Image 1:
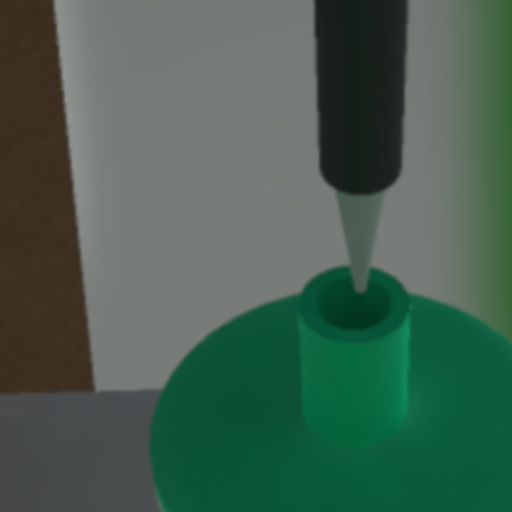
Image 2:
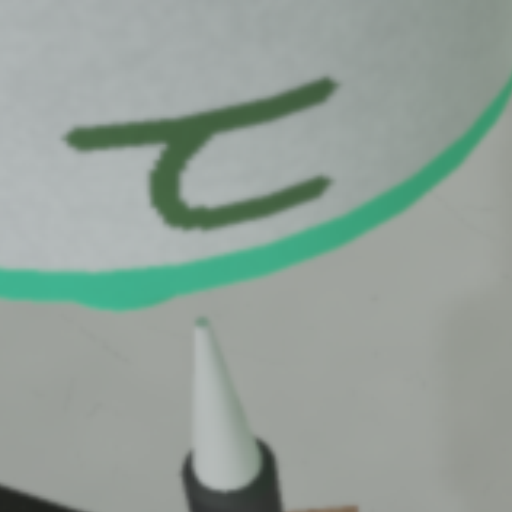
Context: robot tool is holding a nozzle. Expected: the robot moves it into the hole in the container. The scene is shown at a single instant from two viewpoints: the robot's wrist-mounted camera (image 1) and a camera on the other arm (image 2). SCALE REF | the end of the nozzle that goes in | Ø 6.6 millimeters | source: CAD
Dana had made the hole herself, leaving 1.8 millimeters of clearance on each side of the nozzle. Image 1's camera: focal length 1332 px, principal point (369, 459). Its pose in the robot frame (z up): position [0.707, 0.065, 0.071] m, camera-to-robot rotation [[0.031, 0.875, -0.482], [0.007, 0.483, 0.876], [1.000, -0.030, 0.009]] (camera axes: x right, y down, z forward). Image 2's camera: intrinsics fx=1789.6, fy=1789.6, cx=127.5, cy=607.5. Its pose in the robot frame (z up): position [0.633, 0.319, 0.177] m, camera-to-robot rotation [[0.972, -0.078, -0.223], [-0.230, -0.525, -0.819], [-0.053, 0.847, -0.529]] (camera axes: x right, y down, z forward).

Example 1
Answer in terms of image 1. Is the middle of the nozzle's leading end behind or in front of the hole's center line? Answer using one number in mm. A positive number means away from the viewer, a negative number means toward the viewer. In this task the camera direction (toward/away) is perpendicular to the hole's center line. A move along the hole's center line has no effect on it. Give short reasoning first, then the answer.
Image 1: tip at (360, 288), hole at (354, 303)
Image 2: tip at (201, 322), hole at (122, 244)
Let g be the gap along the axis, d the offset away from image 1's camera, and s the offset to the right in image 1
s ≈ 0.8 mm
In image 1 it looks 1.8 mm out along the axis: 0.72 g + 0.69 d = 1.8
In image 2 it looks 6.5 mm across the axis (right is positive): -1.0 d - 0.09 s = 6.5
Solving: g = 8.8 mm, d = -6.6 mm
So: -6.6
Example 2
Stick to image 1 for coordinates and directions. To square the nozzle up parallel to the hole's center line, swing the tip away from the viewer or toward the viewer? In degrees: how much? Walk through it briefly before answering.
Tip at (360, 288)
30 mm back along its center line: (360, 106)
If it were straight, that would be at (359, 86)
The difference has a component of 18.1 px toward the viewer
At about 5.56 px/mm, that's 18.1 / 5.56 = 3.3 mm
Its back end leans asin(3.3 / 30) = 6° that way, so its tip points away from the viewer
So: 6° toward
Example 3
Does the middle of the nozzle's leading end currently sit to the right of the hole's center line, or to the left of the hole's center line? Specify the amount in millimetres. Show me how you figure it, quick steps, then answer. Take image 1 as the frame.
Tip at (360, 288), hole at (354, 303)
Gap along the axis ≈ 8.9 mm
Pushed straight in, it lands at (360, 338)
Its miss has a component of 6.0 px to the right
Scale that way ≈ 7.52 px/mm
Offset = 6.0 / 7.52 = 0.8 mm
So: 0.8 mm right
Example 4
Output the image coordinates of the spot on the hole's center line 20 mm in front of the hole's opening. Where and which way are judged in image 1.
(353, 185)
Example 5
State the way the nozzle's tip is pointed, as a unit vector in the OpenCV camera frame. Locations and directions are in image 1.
[-0.01, 0.55, 0.84]
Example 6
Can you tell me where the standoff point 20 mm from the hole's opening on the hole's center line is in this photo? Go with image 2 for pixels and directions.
(133, 397)
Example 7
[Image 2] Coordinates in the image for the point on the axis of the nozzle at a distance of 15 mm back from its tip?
(221, 429)
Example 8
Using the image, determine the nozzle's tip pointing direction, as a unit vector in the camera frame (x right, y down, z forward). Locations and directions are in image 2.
[-0.16, -0.54, -0.82]
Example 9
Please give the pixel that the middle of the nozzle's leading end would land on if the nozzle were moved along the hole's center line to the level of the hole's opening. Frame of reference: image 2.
(200, 250)
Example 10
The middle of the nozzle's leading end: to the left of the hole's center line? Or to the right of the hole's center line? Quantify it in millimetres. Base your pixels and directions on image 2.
6.5 mm right
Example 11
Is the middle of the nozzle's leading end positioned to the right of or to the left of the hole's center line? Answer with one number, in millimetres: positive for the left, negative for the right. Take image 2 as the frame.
-6.5
